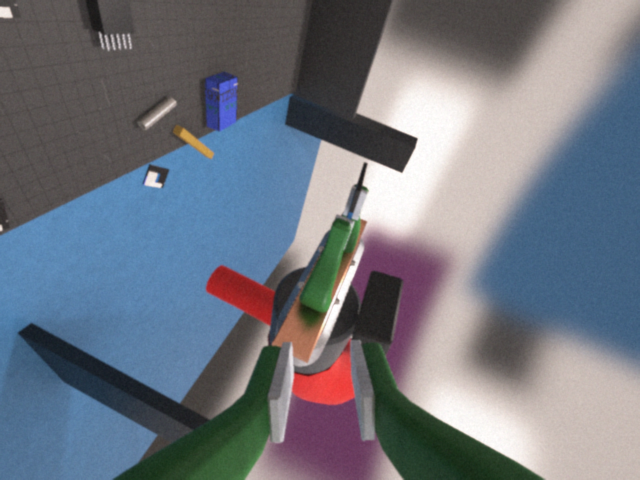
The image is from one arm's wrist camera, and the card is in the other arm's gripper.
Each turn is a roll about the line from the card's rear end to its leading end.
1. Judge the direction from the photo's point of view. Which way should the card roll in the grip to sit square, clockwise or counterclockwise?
Clockwise
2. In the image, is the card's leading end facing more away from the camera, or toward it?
Toward
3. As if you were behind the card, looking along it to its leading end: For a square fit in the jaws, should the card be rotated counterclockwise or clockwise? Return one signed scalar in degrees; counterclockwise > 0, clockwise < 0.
8
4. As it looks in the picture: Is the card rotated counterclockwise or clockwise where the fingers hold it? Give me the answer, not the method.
Counterclockwise
